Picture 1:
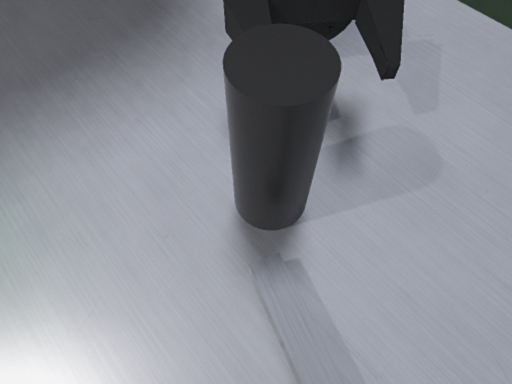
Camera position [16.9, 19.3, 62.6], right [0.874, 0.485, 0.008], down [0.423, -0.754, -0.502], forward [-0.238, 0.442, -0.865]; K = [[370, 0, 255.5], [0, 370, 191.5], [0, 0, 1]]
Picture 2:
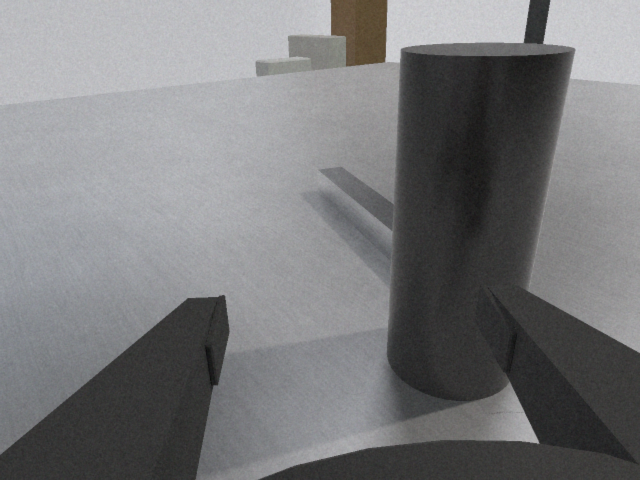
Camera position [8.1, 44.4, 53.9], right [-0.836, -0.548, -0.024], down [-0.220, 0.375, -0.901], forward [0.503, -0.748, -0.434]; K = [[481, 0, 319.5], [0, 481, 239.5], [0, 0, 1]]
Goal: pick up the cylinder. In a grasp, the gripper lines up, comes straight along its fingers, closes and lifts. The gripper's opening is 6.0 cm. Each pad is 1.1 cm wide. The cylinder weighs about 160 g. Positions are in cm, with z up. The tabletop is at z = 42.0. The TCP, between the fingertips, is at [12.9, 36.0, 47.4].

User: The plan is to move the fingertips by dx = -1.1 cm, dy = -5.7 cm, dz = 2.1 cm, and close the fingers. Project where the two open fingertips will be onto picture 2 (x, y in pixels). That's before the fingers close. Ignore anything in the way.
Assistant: [380, 172] and [578, 165]

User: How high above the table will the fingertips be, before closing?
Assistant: 7.5 cm

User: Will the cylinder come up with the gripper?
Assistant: Yes
